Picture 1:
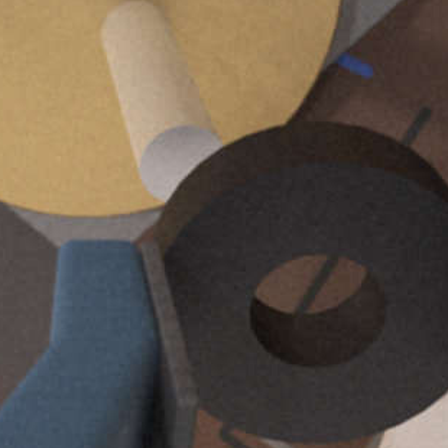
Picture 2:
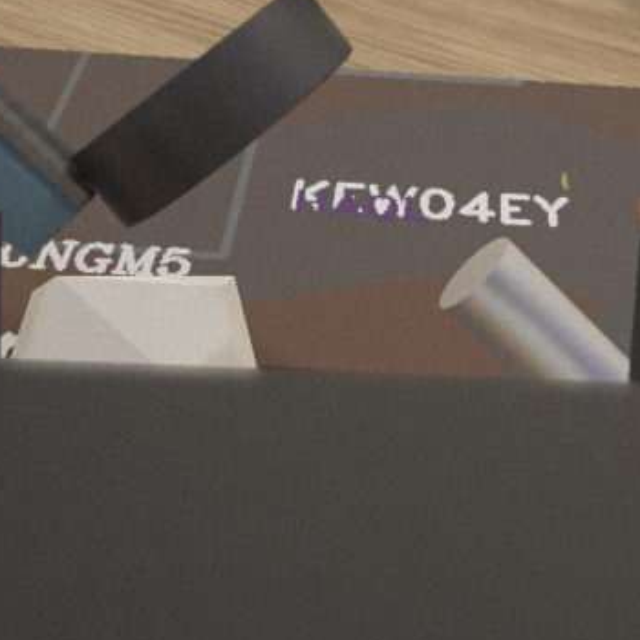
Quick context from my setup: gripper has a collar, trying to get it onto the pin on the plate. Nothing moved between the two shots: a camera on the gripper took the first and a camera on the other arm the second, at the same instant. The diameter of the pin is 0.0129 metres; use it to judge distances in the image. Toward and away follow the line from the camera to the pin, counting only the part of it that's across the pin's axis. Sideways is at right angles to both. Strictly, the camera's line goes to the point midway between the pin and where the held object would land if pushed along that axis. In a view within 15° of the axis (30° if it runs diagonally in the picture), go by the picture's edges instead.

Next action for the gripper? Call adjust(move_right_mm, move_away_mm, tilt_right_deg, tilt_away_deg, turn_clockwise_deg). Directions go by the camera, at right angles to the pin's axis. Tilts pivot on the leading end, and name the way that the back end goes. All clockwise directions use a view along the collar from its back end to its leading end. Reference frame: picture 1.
adjust(-9.6, 0.4, 6, 3, 0)

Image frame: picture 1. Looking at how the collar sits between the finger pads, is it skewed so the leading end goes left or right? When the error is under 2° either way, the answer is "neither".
right
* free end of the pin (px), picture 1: (183, 165)
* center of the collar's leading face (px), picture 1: (304, 261)
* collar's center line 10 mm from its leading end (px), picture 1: (316, 306)
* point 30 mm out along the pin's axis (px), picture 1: (221, 271)
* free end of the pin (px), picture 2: (473, 272)
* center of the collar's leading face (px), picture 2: (241, 136)
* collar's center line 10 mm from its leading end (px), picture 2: (191, 75)
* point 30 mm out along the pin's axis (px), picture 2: (315, 116)
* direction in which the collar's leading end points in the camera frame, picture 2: [0.61, 0.78, 0.13]
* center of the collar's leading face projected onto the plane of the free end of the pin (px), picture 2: (435, 325)
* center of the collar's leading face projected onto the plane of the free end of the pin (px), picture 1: (244, 137)
